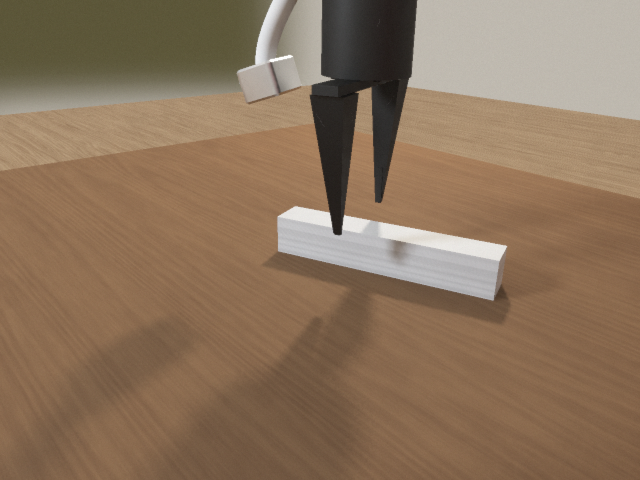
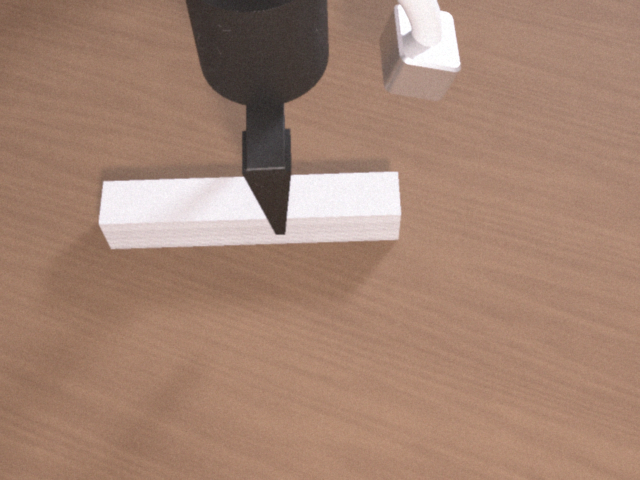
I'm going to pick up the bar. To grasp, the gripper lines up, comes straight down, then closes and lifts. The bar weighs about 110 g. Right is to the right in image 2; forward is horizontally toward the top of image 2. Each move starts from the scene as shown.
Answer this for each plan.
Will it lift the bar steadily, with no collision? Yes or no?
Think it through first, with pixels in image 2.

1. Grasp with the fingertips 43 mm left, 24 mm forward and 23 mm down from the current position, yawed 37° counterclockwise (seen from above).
Open fingertips: (173, 122) and (245, 201)
Their height above the table: 15 mm
Way in: a finger hits the bar at (246, 188).
Answer: No

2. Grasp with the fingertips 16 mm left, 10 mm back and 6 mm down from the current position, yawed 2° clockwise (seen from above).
Open fingertips: (252, 141) and (247, 253)
Their height above the table: 32 mm
Way in: clear.
Between the pads: nothing. They close 4 mm short of it.
Answer: No

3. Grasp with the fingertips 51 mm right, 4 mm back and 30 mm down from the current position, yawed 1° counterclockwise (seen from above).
Open fingertips: (367, 155) and (378, 263)
Their height above the table: 8 mm
Way in: clear.
The fingers overlap it by 20 mm from their tips.
Width at the pads: 26 mm
Once gripped, the pads press on it head-on.
Weight: about 110 g
Center of mass: (252, 210), 68 mm horizontally from the middle of where it's gripped
The pads can hold that.
Answer: Yes
